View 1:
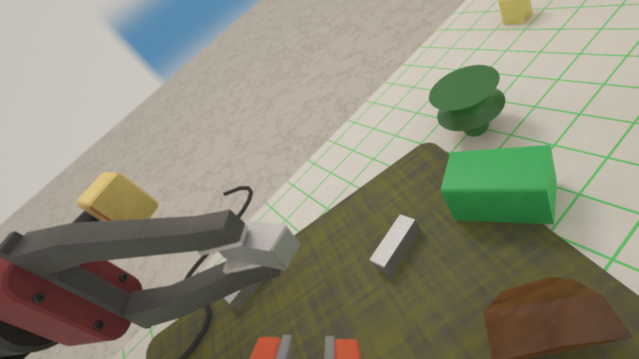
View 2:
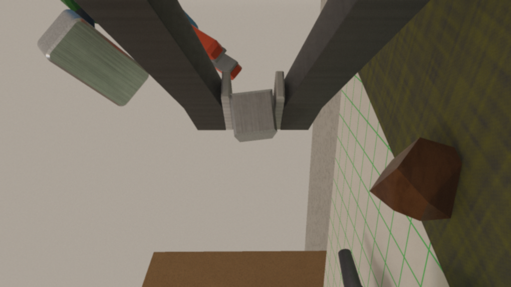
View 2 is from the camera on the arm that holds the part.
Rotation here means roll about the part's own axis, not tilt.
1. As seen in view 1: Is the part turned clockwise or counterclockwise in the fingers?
Clockwise
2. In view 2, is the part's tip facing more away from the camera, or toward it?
Away
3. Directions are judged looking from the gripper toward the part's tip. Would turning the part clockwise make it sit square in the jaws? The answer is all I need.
Yes
